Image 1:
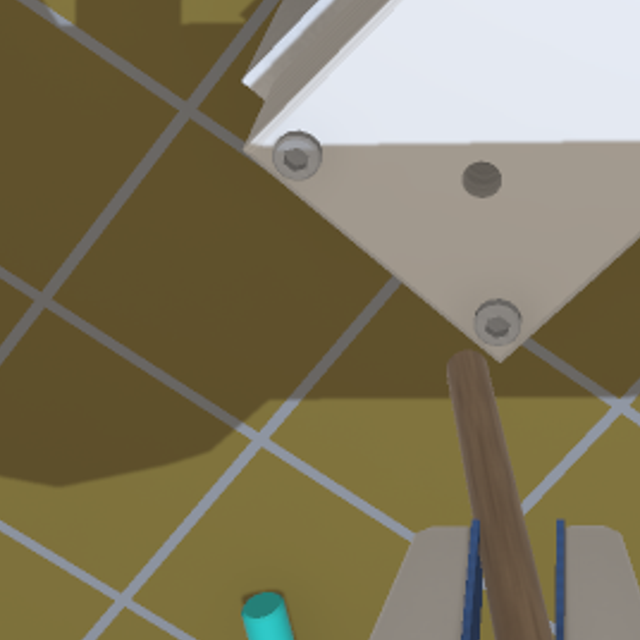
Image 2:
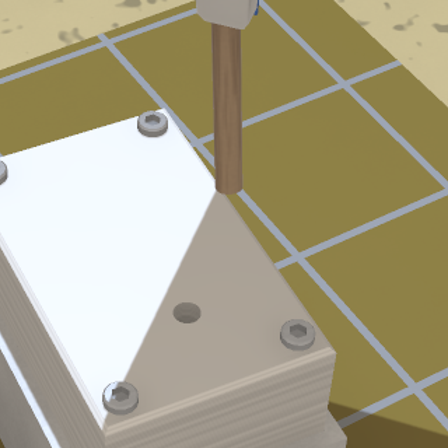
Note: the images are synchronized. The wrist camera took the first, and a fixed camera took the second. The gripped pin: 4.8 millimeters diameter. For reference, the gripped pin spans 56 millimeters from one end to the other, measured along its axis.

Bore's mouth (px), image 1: (481, 179)
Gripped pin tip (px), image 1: (466, 369)
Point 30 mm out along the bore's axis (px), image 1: (468, 294)
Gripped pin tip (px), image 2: (228, 186)
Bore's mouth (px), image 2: (187, 312)
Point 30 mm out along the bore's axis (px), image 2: (192, 200)
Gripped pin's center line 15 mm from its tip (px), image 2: (227, 110)
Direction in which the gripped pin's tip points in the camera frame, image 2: [0.04, 0.78, 0.62]
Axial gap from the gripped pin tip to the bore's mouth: 35.6 mm
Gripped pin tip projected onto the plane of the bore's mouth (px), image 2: (219, 322)
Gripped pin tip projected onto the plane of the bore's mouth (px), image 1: (482, 223)
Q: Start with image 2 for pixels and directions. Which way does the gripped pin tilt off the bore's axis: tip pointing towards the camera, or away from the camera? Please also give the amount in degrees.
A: 11° towards
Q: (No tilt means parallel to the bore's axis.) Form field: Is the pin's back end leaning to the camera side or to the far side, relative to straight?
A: The back end leans 11° to the far side.
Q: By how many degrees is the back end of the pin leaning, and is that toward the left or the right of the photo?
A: 4°, toward the left.
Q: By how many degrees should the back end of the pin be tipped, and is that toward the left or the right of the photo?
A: 4°, toward the right.
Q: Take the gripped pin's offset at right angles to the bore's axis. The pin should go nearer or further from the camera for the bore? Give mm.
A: Further, 1.9 mm.
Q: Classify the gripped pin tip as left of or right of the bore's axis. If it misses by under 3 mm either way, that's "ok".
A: Right
